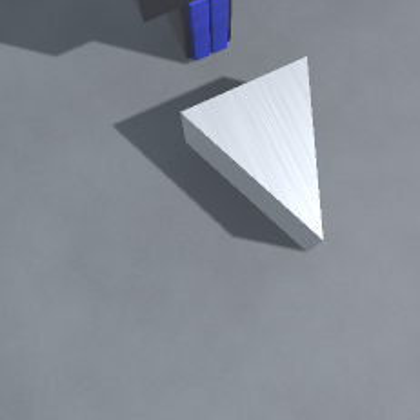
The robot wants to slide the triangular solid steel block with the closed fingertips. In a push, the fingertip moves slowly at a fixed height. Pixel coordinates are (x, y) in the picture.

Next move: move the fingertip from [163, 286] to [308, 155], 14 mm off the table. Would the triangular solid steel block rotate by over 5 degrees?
Yes
